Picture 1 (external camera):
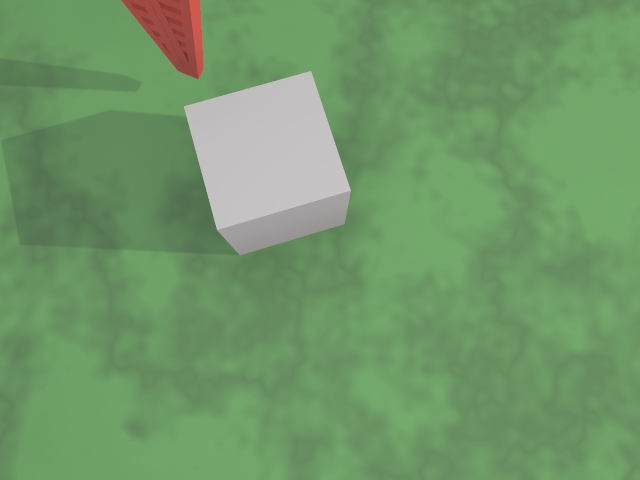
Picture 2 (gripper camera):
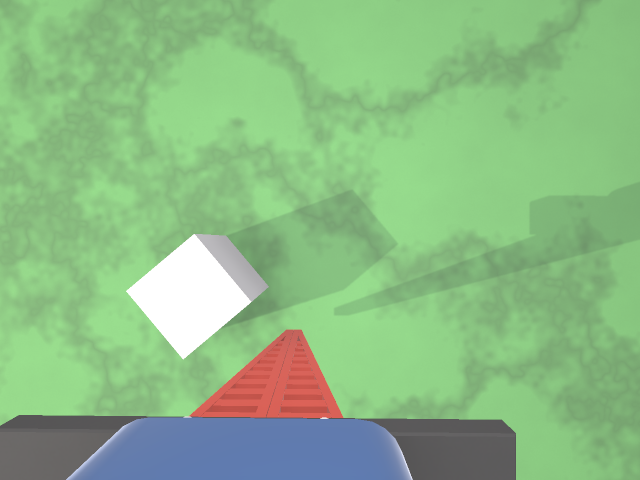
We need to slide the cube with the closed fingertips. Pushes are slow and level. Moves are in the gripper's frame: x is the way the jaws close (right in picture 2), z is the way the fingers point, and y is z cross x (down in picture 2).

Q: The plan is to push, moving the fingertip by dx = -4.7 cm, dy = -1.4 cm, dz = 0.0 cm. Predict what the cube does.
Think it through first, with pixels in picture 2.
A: The push goes from [293, 333] to [216, 310].
In picture 2, it goes mostly left.
The center of mass is at [207, 288]. Projected to the push's height, it's at [212, 286].
The push's line passes below the center of mass.
Pushing left, below the center of mass, turns it clockwise.
Answer: It slides, and turns clockwise by about 30° (seen from above).
